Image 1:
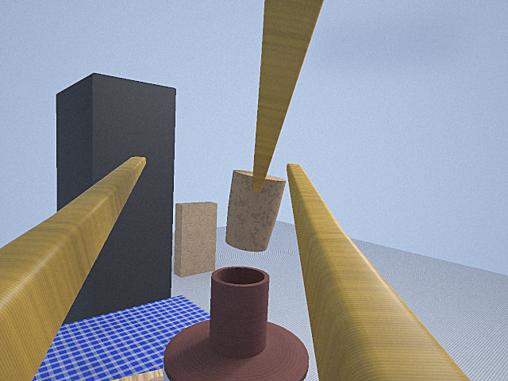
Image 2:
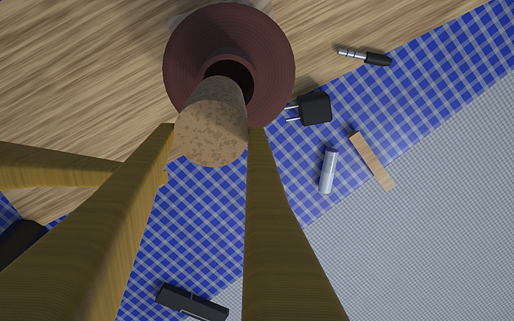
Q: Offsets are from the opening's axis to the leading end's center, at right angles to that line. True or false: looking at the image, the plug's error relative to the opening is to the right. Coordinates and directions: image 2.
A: False
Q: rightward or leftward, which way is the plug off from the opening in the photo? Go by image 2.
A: leftward
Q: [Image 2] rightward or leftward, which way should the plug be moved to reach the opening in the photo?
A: rightward
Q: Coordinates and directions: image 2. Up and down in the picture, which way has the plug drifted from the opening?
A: Down
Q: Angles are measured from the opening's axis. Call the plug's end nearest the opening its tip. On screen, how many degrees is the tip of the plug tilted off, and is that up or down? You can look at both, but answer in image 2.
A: 8°, up
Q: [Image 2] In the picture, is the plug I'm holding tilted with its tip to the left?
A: No
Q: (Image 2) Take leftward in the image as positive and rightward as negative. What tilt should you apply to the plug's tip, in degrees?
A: 2°
